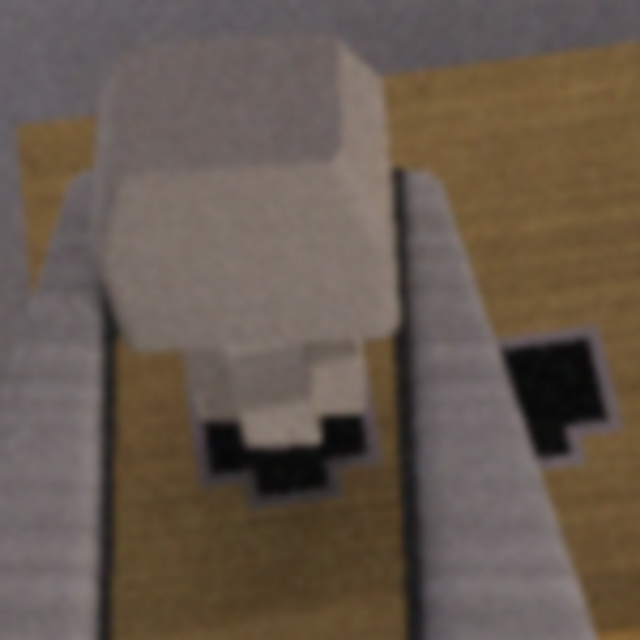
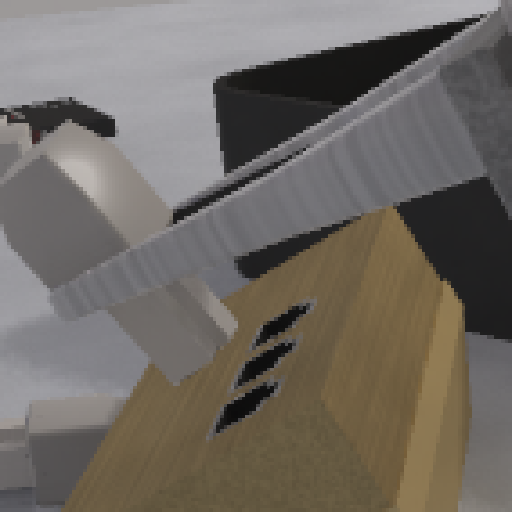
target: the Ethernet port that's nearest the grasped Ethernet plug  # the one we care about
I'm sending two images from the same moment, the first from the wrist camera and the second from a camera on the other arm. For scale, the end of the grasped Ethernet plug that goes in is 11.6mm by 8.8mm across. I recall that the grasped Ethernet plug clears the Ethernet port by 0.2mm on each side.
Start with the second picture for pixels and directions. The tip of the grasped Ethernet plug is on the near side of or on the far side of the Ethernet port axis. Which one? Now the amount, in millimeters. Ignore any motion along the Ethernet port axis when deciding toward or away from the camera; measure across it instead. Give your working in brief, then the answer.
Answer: The second picture: tip at [204, 354], Ethernet port at [240, 408]
The first picture: tip at [282, 377], Ethernet port at [283, 422]
Let g be the gap along the axis, d the offset away from the second picture's camera, and s the offset to the right in the second picture
s ≈ 0.1 mm
In the second picture it looks 8.3 mm out along the axis: 0.98 g + 0.2 d = 8.3
In the first picture it looks 0.1 mm across the axis (right is positive): 0.91 d + 0.41 s = 0.1
Solving: g = 8.5 mm, d = 0.1 mm
So: far side, 0.1 mm
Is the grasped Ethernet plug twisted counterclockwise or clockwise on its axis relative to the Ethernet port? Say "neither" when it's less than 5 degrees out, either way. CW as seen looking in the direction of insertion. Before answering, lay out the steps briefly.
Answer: Across its tip, its midline runs from [179, 371] to [229, 336]
Matched to the Ethernet port, that would run from [178, 373] to [230, 335]
So it's rolled about 7° clockwise
So: clockwise
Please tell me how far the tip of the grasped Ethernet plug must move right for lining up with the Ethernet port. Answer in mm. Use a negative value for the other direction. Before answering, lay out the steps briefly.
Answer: Tip at [204, 354], Ethernet port at [240, 408]
Gap along the axis ≈ 8.5 mm
Pushed straight in, it lands at [241, 407]
Its miss has a component of 0.5 px right
Scale that way ≈ 7.68 px/mm
Offset = 0.5 / 7.68 = 0.1 mm
So: -0.1
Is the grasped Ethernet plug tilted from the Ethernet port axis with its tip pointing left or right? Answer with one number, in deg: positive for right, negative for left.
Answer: 7
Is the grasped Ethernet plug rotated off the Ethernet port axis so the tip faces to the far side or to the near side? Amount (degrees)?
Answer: far side, 2 degrees
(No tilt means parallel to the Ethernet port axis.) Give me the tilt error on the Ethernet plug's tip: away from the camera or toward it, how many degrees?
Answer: Away from the camera, 2°
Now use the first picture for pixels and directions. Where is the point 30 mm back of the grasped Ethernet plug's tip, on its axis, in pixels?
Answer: [232, 129]
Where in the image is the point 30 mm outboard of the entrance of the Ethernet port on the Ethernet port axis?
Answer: [275, 236]
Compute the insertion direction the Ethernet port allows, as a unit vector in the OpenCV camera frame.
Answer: [0.05, 0.48, 0.88]
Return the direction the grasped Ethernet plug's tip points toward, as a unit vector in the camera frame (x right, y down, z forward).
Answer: [0.13, 0.55, 0.82]
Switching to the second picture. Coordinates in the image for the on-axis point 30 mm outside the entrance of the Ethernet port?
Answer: [107, 213]
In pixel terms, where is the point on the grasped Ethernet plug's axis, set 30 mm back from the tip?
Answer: [44, 173]
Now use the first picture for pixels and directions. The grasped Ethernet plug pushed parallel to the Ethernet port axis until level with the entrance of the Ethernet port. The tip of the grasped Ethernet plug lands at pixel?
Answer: [284, 422]
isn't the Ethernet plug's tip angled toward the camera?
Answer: yes
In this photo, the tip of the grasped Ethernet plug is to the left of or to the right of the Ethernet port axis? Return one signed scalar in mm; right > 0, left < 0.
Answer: 0.1
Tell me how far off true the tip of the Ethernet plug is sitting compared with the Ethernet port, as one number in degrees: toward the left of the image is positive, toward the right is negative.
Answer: -5°
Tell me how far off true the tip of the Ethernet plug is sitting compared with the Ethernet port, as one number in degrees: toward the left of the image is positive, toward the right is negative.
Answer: -5°
